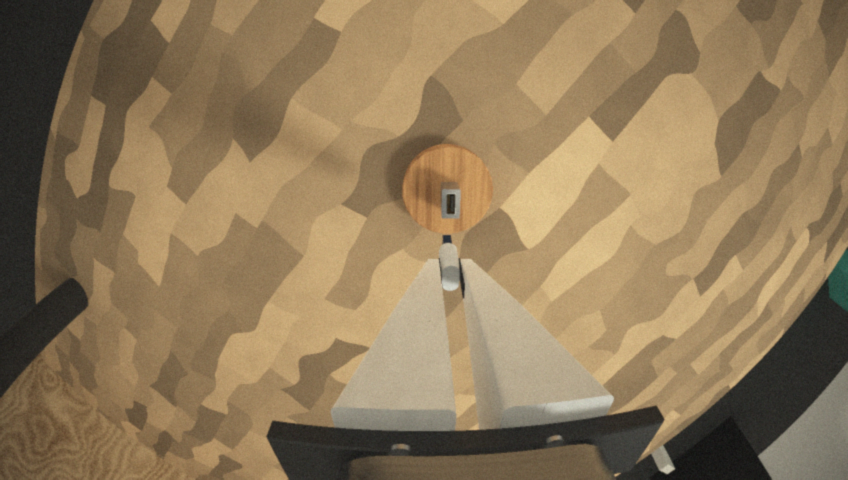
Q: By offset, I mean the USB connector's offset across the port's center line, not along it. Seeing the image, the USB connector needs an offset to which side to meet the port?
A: The right
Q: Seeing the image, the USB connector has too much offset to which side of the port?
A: The left
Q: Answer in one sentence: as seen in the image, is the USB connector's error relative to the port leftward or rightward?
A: Its error is leftward.
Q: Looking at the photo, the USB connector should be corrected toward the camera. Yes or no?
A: Yes
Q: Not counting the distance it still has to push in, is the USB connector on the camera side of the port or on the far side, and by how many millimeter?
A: On the far side, 12.0 mm.
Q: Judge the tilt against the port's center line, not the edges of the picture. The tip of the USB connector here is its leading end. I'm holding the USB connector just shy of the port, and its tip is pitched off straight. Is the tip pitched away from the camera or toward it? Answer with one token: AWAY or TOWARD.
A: TOWARD
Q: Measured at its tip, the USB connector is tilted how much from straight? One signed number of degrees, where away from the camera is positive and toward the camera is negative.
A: -2.8°
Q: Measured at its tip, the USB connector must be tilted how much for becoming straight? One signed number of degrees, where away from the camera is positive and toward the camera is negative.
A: +2.8°
